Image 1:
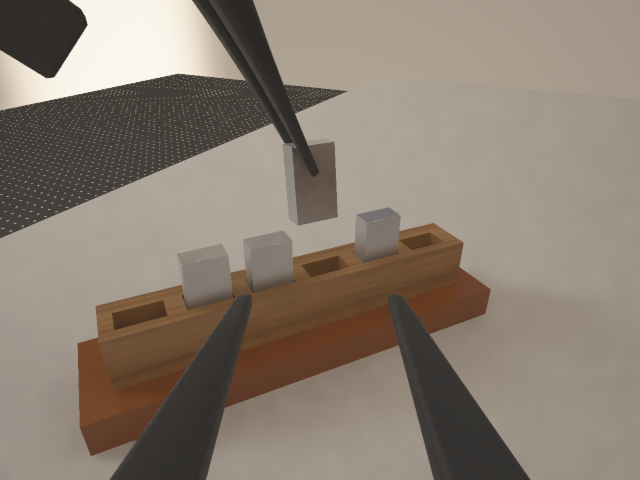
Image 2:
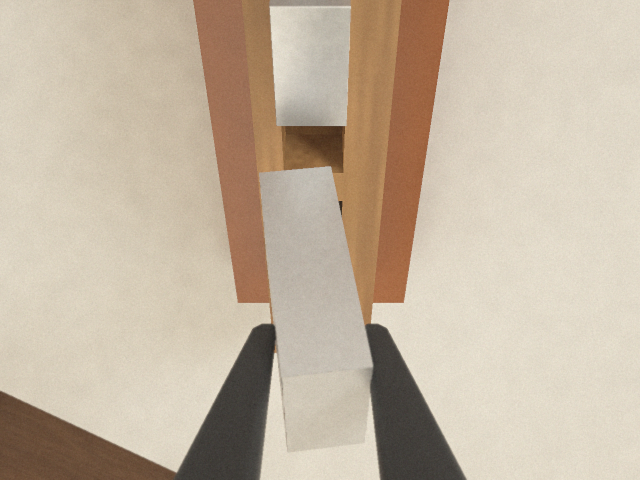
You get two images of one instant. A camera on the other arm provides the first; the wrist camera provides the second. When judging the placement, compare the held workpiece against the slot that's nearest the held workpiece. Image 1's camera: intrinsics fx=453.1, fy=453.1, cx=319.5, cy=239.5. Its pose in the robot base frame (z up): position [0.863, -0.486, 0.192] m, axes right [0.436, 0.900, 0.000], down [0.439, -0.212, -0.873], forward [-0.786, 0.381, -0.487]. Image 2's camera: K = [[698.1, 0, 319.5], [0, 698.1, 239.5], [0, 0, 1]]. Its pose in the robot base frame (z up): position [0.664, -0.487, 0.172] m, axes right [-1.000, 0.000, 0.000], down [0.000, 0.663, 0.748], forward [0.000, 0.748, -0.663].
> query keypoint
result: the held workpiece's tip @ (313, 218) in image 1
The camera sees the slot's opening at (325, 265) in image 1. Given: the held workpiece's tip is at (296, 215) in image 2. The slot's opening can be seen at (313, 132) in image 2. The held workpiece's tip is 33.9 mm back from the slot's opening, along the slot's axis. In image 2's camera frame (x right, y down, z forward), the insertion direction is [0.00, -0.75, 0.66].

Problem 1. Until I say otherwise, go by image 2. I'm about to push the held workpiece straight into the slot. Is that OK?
No. Tilt the held workpiece's back end 8 degrees left, pivoting on its tip. Shift the held workpiece 3.0 mm right and 8.6 mm farther from the camera. Then slide it straight in.
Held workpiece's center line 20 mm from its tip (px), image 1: (310, 181)
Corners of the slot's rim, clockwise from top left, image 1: (301, 265), (338, 255), (350, 266), (311, 277)
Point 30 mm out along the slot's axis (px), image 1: (325, 219)
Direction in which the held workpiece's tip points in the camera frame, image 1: [0.06, 0.92, 0.38]
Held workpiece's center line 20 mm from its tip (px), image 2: (310, 304)
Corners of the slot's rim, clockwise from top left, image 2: (279, 86), (346, 86), (343, 172), (283, 172)
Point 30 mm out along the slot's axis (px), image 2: (312, 232)
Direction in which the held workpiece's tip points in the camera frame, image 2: [-0.13, -0.74, 0.66]
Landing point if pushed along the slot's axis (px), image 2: (300, 100)
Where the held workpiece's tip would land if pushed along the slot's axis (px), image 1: (313, 271)
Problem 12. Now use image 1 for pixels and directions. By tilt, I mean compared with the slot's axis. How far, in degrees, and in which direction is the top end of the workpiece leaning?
3° to the left
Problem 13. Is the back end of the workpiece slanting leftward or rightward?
It slants leftward.
